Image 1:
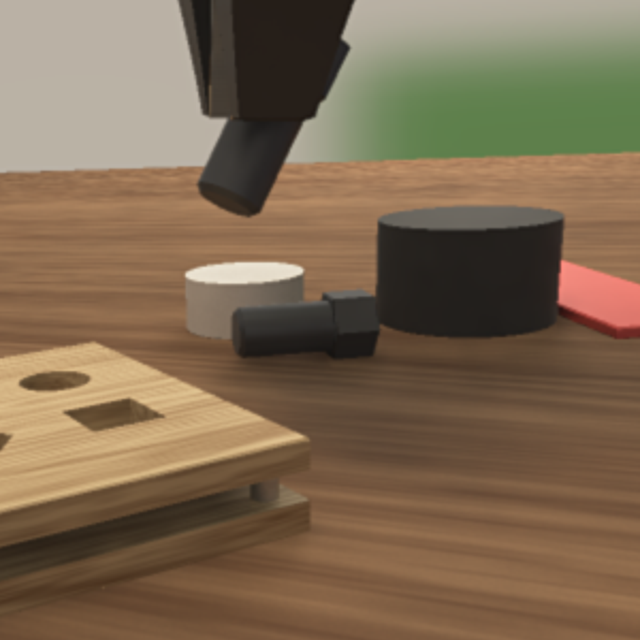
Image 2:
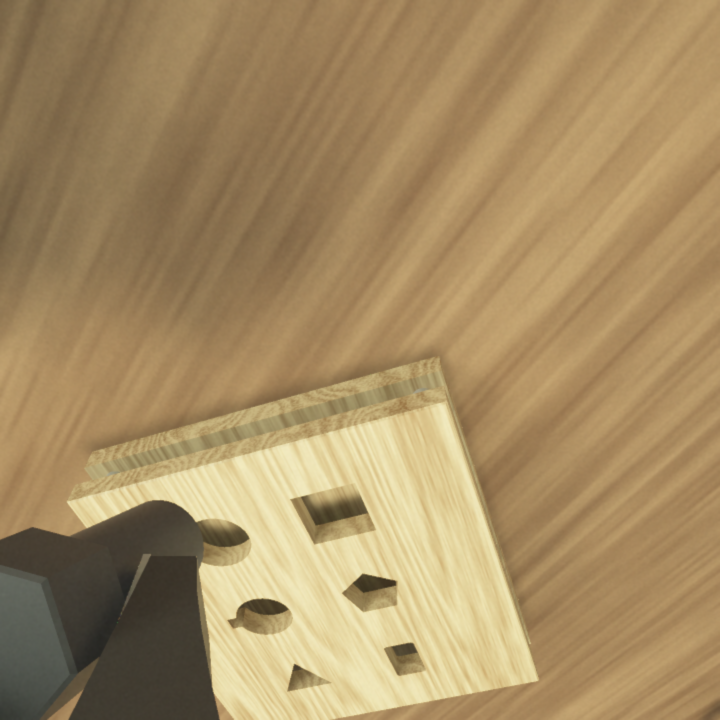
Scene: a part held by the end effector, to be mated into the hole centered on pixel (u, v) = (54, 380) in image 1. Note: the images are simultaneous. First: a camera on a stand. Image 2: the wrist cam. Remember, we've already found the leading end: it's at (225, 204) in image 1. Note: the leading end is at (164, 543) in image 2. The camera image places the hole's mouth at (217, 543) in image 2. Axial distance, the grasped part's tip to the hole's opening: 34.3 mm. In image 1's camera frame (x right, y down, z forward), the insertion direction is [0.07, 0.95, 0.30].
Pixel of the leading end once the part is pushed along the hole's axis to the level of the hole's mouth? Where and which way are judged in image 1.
(229, 367)
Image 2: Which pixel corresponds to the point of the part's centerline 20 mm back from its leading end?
(89, 588)
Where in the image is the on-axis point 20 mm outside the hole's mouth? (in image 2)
(199, 618)
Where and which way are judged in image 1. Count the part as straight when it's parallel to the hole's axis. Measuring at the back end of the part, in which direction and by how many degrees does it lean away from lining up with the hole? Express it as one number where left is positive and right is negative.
-28.4°
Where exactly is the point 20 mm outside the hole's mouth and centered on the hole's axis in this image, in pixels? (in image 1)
(47, 287)
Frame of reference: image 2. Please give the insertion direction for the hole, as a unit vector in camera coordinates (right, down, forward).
[0.00, -0.54, 0.84]
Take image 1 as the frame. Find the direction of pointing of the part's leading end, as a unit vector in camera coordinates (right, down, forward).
[-0.43, 0.90, 0.03]
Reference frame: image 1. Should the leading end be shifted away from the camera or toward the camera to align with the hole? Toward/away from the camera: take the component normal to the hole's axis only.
Toward
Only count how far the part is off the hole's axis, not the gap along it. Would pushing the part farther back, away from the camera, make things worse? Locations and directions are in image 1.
Yes
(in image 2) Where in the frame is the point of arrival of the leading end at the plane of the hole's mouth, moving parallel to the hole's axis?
(207, 410)
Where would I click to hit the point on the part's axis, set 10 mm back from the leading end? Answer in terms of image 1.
(247, 159)
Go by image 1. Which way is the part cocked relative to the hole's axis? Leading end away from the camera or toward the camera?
Toward
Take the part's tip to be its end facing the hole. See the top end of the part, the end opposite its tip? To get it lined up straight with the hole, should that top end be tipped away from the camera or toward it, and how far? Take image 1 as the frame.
Toward the camera, 17.2 degrees.
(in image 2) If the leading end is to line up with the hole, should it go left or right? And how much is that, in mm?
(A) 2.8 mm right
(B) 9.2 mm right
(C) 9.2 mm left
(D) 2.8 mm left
B
